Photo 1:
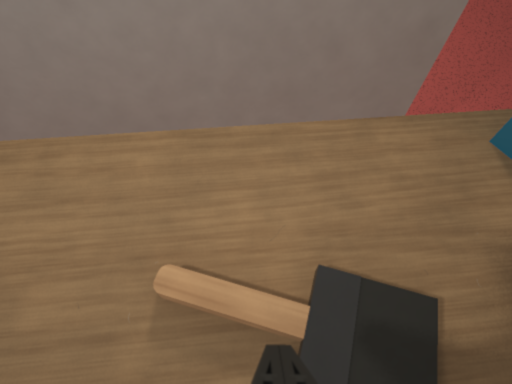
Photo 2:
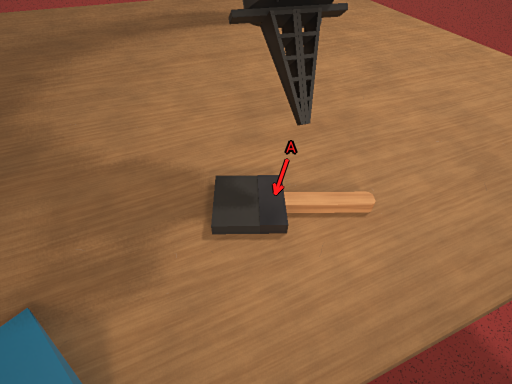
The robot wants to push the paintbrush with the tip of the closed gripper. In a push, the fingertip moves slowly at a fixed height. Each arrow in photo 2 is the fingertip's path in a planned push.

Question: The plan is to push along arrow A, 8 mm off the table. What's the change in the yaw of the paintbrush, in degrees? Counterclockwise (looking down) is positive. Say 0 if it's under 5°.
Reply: 0
